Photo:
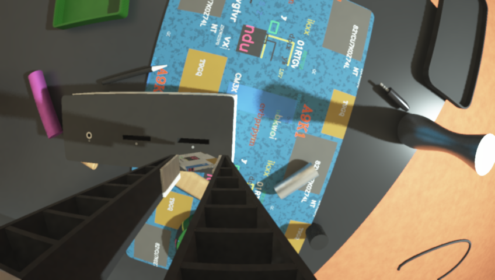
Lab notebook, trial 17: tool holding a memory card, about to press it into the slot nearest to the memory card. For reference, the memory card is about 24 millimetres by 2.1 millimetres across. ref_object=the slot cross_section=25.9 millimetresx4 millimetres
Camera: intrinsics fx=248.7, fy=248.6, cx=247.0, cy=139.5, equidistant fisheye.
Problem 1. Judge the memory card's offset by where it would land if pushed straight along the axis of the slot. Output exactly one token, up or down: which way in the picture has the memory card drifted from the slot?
down
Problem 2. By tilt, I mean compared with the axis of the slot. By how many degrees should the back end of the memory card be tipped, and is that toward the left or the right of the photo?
34°, toward the left.
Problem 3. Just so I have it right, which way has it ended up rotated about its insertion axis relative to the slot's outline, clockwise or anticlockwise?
Anticlockwise
